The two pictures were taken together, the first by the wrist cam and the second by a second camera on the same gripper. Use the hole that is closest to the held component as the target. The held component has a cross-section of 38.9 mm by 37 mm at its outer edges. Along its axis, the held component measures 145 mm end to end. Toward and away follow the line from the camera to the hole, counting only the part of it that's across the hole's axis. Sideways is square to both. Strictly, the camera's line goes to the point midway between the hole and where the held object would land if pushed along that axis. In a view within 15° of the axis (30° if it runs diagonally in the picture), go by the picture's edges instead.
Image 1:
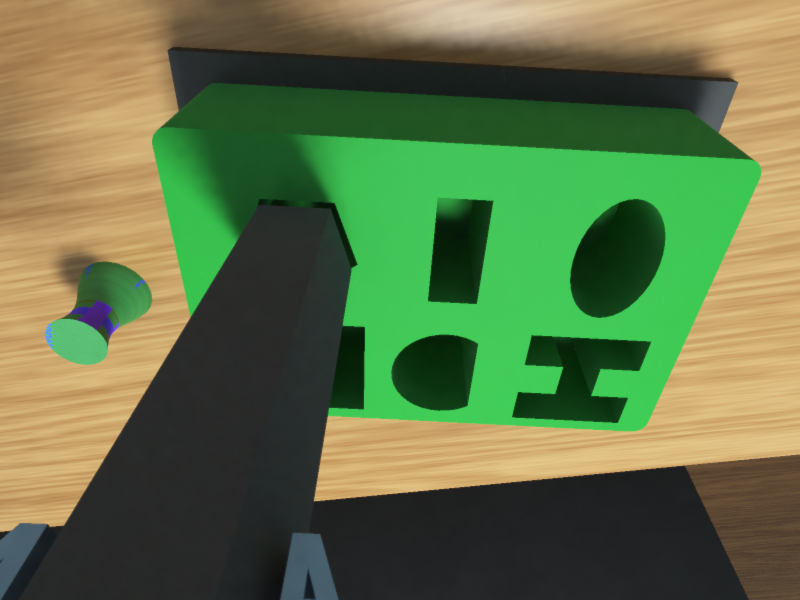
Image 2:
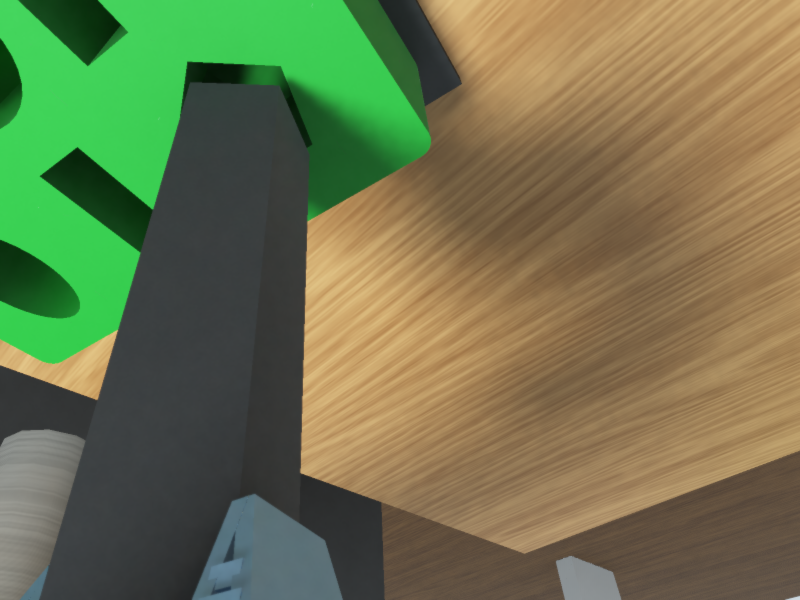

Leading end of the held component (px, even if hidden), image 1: [297, 249]
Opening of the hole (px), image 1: [300, 245]
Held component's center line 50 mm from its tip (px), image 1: [268, 327]
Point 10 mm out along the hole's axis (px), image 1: [295, 260]
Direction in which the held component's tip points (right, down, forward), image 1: [0.00, -0.51, 0.86]
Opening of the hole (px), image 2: [242, 122]
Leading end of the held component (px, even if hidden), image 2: [243, 133]
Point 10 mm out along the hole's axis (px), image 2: [237, 138]
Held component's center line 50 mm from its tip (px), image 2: [224, 251]
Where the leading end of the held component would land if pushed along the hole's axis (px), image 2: [245, 125]
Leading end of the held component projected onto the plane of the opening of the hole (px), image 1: [299, 242]
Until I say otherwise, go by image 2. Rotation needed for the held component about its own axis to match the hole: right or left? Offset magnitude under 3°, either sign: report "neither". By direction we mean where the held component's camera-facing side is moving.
neither
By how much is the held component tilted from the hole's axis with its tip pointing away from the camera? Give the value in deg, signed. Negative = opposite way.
-4
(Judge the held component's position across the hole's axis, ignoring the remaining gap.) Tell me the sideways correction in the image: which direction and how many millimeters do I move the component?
Left, 1.1 mm
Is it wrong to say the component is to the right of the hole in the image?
No
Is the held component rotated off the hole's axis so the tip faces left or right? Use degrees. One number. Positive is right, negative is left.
-4
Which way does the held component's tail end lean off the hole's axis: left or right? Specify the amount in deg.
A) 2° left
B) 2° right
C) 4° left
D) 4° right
D
